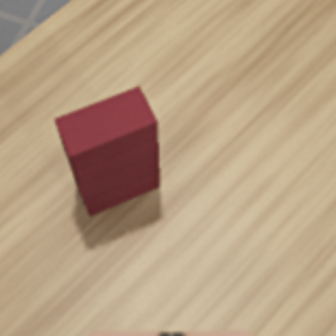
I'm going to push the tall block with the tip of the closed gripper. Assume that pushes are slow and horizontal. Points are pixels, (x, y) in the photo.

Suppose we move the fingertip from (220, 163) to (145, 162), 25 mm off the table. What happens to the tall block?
It slides along with almost no turn.

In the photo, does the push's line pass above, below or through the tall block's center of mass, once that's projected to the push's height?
Through it

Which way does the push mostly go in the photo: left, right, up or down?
left
